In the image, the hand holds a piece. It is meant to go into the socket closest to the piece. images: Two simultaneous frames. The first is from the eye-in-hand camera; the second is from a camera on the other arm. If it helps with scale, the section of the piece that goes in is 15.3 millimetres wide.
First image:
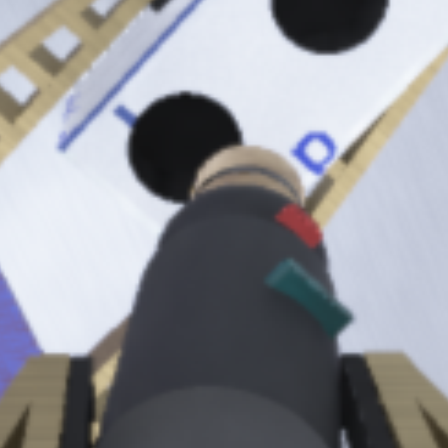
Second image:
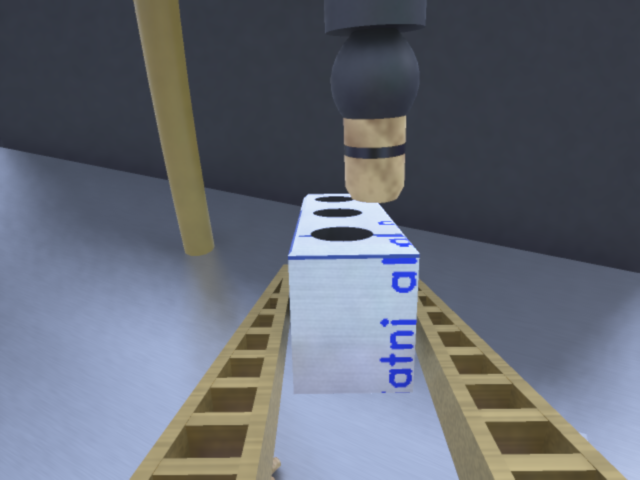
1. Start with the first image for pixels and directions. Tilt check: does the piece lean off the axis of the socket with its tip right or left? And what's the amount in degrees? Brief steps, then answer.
Tip at [249, 191]
50 mm back along its center line: [231, 349]
If it were straight, that would be at [282, 319]
The difference has a component of 50.4 px left
At about 9.44 px/mm, that's 50.4 / 9.44 = 5.3 mm
Its back end leans asin(5.3 / 50) = 6° that way, so its tip points right
=> Right, 6°
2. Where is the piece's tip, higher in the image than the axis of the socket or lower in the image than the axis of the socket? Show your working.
Tip at [249, 191], socket at [185, 148]
Gap along the axis ≈ 9.3 mm
Pushed straight in, it lands at [245, 173]
Its miss has a component of 24.7 px down in the image
Scale that way ≈ 6.7 px/mm
Offset = 24.7 / 6.7 = 3.7 mm
=> Lower
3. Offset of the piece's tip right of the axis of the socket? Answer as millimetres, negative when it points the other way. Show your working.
Tip at [249, 191], socket at [185, 148]
Gap along the axis ≈ 9.3 mm
Pushed straight in, it lands at [245, 173]
Its miss has a component of 60.3 px right
Scale that way ≈ 6.97 px/mm
Offset = 60.3 / 6.97 = 8.7 mm
=> 8.7
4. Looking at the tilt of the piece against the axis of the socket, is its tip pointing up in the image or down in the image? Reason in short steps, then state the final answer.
Tip at [249, 191]
50 mm back along its center line: [231, 349]
If it were straight, that would be at [282, 319]
The difference has a component of 31.2 px down in the image
At about 8.73 px/mm, that's 31.2 / 8.73 = 3.6 mm
Its back end leans asin(3.6 / 50) = 4° that way, so its tip points up in the image
=> Up
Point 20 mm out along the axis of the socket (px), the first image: [189, 186]
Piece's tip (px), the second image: [374, 196]
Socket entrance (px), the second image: [341, 233]
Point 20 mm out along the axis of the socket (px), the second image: [341, 156]
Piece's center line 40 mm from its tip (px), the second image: [374, 27]
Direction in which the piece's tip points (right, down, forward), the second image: [0.05, 0.93, 0.37]
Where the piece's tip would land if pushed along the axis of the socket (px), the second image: [373, 230]
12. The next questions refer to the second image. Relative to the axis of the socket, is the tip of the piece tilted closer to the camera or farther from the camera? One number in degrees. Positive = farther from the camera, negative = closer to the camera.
7
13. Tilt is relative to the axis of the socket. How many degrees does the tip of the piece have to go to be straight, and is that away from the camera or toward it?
7°, toward the camera
